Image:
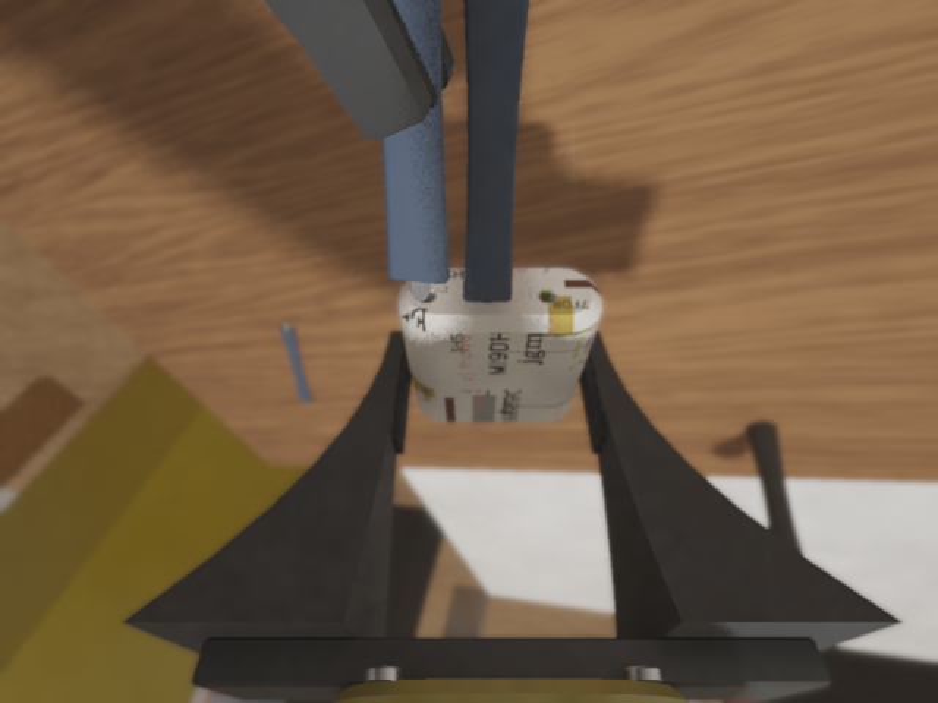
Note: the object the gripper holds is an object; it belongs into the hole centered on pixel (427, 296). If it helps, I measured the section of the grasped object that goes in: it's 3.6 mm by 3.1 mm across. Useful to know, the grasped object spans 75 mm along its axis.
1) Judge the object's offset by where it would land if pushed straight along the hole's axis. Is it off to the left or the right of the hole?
left

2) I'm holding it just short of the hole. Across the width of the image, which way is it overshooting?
To the left.

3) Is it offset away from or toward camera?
Toward

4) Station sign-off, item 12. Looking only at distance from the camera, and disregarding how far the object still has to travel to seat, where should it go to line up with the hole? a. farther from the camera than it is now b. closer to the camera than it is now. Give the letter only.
a

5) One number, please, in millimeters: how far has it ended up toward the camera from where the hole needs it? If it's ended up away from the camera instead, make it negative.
+10.0 mm

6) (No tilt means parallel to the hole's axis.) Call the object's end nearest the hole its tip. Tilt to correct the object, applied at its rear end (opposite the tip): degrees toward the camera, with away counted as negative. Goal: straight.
4°

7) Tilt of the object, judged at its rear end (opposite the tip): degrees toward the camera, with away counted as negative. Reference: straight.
-4°

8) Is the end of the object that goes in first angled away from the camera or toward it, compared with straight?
toward

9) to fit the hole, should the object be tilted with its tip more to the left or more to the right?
right

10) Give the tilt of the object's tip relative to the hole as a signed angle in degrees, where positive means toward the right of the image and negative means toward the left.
-4°

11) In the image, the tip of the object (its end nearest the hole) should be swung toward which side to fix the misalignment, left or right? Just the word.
right
